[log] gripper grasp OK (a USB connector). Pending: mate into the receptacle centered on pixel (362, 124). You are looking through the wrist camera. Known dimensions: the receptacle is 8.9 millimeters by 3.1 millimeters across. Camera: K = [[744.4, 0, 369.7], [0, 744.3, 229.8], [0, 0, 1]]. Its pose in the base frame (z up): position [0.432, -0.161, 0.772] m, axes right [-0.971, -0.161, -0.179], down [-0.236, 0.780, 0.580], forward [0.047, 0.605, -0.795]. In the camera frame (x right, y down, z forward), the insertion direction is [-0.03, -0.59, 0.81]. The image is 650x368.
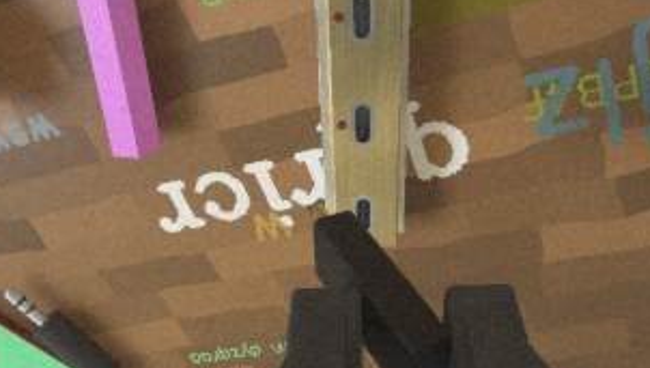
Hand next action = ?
Tilt the USB connector's back end 24° left, pivoting on its leading end. Shift the USB connector 8.6 mm right and 8.0 mm towards the camera. Then guide it straight in.
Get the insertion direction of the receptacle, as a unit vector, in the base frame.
[0.20, 0.03, -0.98]
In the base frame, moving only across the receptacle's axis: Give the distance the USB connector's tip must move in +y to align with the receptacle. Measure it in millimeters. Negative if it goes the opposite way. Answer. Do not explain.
-9.0
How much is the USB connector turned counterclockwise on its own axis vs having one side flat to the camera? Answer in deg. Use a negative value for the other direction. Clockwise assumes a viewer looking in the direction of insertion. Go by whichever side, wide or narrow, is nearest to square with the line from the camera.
-27
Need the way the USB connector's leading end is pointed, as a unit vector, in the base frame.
[0.58, 0.10, -0.81]
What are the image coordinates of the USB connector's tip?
(318,222)
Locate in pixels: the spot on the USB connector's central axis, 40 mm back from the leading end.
(420,361)
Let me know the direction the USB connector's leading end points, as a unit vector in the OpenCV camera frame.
[-0.44, -0.53, 0.73]
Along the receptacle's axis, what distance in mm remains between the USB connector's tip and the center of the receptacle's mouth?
24.3 mm
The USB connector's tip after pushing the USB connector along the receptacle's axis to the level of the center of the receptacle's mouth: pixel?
(321,156)
